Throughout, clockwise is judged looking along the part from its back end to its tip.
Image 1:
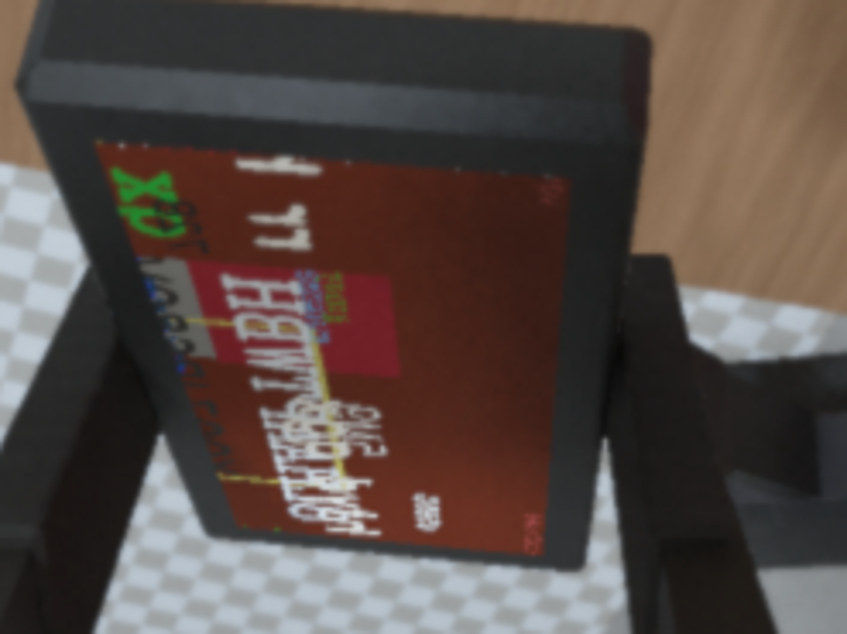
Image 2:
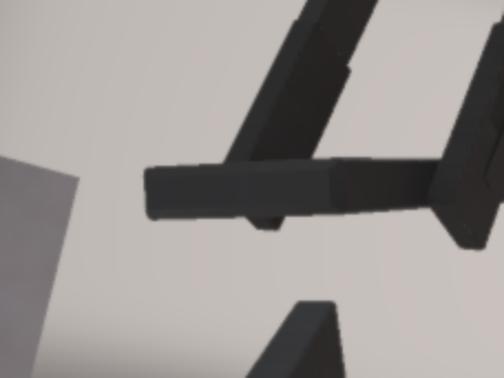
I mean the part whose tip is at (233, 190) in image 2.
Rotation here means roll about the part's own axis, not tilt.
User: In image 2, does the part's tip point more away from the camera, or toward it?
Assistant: Toward

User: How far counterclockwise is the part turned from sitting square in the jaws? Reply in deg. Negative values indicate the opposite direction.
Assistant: -6
